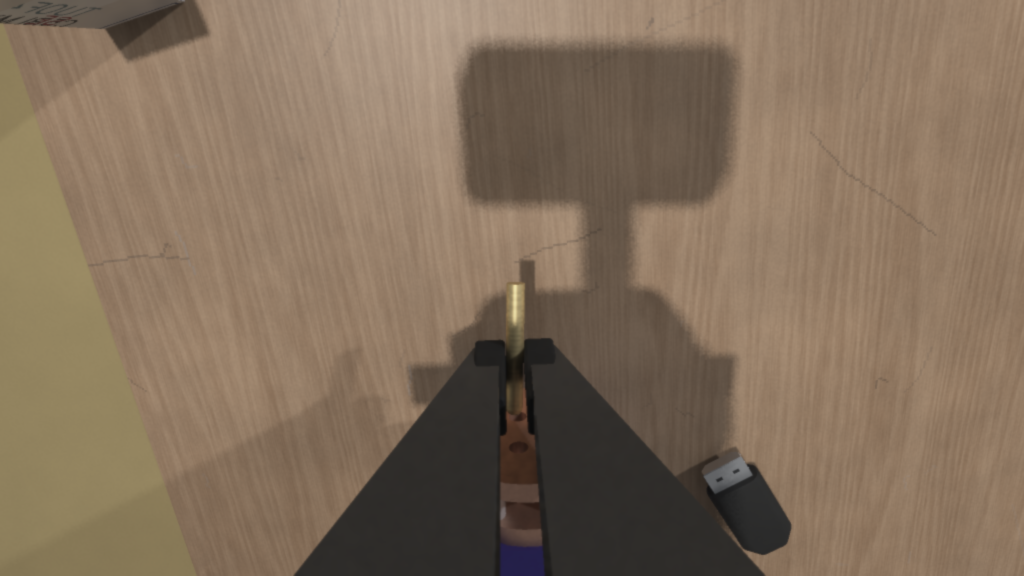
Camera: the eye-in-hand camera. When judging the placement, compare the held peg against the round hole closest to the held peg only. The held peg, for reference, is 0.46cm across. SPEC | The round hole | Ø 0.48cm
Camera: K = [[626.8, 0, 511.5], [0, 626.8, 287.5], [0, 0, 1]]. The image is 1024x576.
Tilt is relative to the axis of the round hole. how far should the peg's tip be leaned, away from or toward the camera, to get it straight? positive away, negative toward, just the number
+10.6°
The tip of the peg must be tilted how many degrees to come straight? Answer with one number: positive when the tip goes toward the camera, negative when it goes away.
-10.6°
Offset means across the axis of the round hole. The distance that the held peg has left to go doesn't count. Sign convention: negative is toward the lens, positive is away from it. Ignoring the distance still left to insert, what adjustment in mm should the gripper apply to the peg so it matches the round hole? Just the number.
1.4
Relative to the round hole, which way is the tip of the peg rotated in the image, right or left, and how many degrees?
Left, 2.7 degrees
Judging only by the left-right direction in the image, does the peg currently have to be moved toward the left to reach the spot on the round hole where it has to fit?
No
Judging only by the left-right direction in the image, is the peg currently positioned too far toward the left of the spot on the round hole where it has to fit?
Yes
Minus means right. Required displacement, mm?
-0.9 mm
